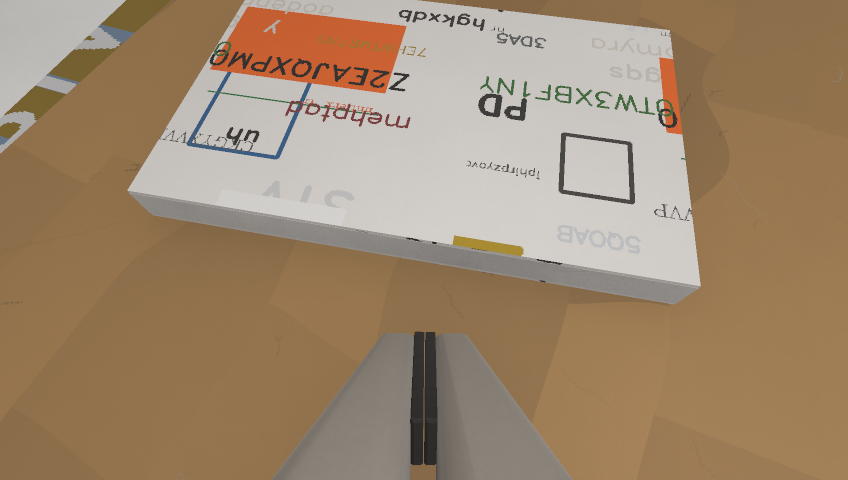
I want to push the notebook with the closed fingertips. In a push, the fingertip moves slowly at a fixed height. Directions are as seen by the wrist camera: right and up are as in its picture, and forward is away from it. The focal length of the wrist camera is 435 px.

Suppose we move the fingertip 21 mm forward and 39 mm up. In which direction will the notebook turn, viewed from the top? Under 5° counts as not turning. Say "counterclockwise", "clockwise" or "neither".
neither
